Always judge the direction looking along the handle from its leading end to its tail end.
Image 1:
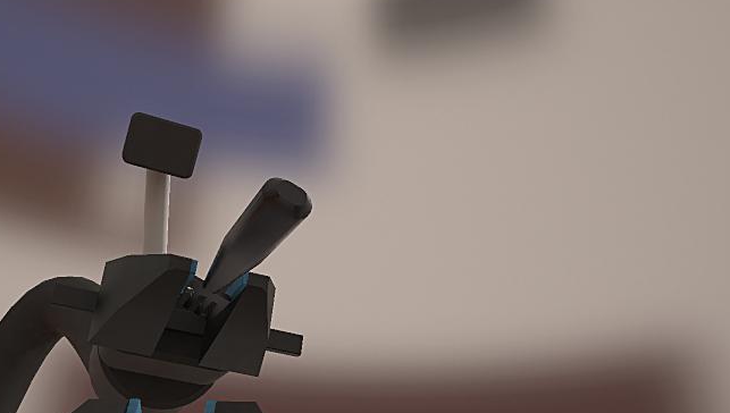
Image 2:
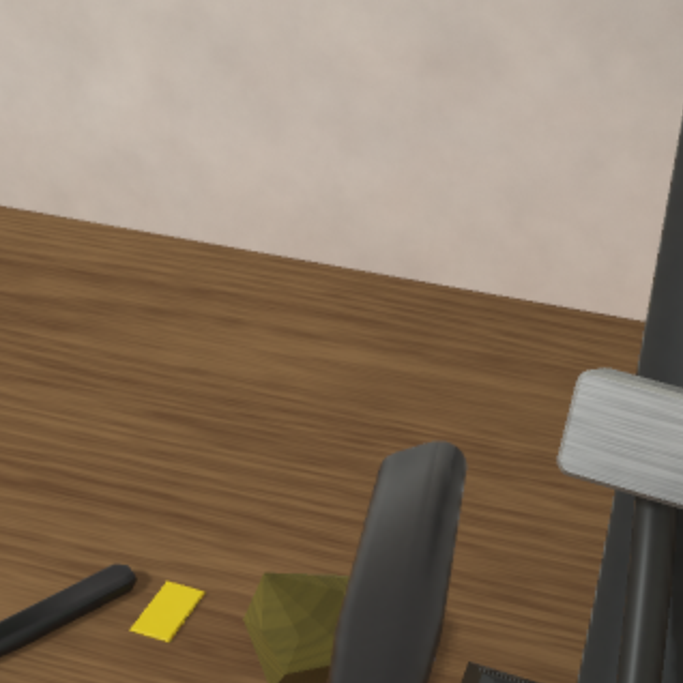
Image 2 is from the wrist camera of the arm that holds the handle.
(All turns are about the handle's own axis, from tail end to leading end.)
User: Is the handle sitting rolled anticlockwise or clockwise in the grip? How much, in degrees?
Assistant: Clockwise, 19°
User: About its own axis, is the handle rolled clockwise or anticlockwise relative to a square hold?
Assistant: Clockwise
